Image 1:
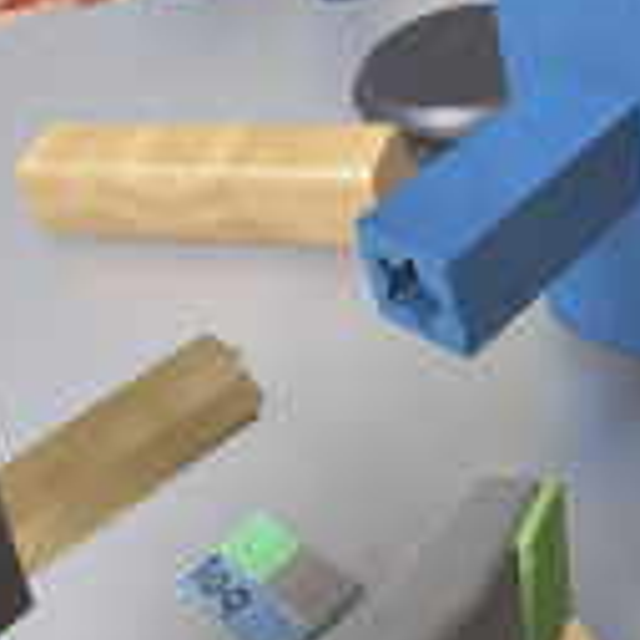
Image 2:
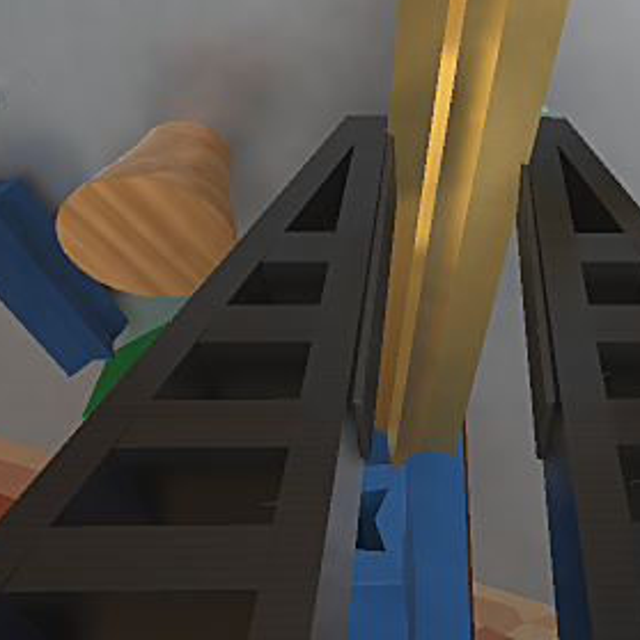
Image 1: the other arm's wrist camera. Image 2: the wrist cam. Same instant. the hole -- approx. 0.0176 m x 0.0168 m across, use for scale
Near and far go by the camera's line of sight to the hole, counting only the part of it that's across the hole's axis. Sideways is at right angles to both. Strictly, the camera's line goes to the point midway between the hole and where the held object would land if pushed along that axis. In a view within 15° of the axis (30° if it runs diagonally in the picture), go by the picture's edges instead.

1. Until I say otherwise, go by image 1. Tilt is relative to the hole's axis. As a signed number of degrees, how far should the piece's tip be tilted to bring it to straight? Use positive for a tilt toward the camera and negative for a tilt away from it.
-6°
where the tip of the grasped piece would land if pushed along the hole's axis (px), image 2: x=416, y=507
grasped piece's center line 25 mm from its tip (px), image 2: x=428, y=328
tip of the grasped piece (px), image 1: x=240, y=372
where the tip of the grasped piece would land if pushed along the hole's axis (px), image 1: x=360, y=275
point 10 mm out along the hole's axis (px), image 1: x=368, y=327
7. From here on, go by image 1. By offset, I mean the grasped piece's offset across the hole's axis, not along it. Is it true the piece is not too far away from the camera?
No
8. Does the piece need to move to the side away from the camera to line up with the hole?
No
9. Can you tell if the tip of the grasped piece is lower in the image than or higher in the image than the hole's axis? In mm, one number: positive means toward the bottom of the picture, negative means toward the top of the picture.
-7.6
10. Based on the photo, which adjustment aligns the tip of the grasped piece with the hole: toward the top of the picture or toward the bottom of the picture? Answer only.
down
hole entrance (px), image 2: x=346, y=520
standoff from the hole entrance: 28.6 mm
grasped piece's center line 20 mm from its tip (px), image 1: x=142, y=438
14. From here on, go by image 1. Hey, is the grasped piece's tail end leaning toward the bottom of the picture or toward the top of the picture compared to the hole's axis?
up
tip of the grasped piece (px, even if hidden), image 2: x=411, y=423
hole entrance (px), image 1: x=409, y=292
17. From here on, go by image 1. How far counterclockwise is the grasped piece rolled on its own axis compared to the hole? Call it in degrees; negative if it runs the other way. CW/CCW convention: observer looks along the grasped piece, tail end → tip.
-2
